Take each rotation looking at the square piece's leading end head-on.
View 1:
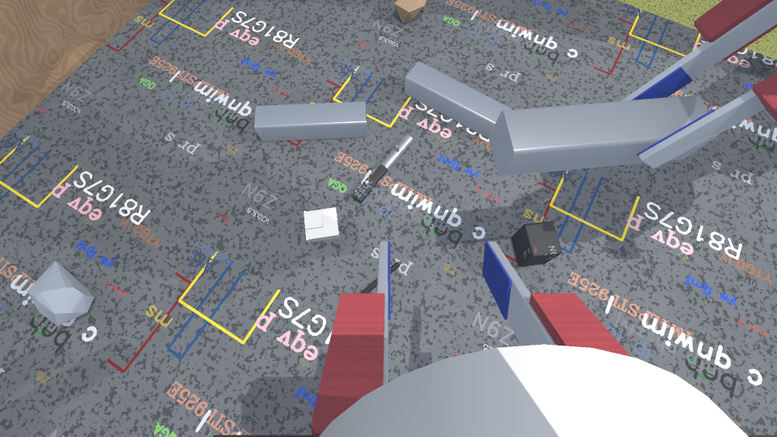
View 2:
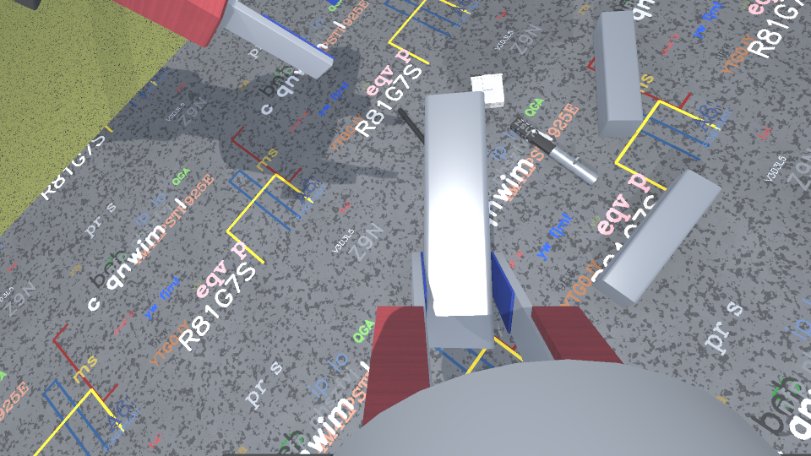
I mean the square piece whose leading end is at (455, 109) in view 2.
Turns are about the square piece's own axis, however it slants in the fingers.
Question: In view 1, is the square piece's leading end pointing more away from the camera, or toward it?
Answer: toward
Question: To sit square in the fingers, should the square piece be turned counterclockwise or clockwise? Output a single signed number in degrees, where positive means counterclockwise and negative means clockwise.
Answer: 10
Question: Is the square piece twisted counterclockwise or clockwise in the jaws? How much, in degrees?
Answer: 10° clockwise
